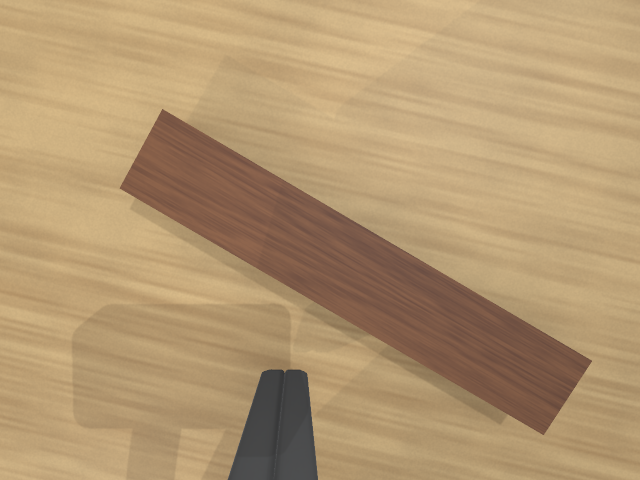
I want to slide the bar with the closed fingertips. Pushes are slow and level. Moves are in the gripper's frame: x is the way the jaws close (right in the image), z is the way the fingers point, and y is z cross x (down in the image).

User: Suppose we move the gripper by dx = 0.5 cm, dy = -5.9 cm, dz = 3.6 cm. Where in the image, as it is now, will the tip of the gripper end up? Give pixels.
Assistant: (299, 151)

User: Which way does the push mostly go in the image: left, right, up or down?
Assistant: up

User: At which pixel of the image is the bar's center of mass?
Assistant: (353, 270)

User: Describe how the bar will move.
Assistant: It slides, and turns clockwise by about 30° (seen from above).
